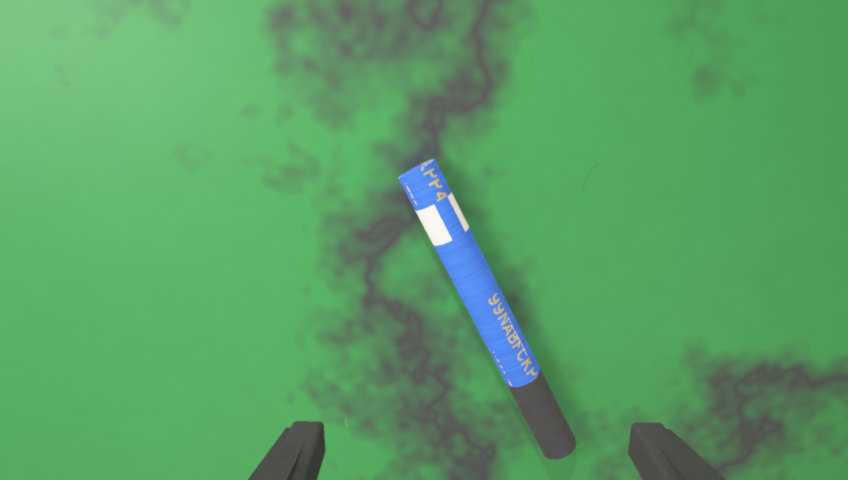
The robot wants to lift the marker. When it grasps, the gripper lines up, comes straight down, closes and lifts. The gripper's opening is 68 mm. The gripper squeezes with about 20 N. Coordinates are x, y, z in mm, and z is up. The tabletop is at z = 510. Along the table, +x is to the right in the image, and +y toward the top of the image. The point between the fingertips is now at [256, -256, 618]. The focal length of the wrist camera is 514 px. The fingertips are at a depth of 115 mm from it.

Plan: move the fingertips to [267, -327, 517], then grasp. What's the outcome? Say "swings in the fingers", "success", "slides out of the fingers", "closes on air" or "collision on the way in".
collision on the way in

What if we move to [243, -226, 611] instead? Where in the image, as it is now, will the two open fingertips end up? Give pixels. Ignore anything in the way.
[267, 298] and [572, 299]
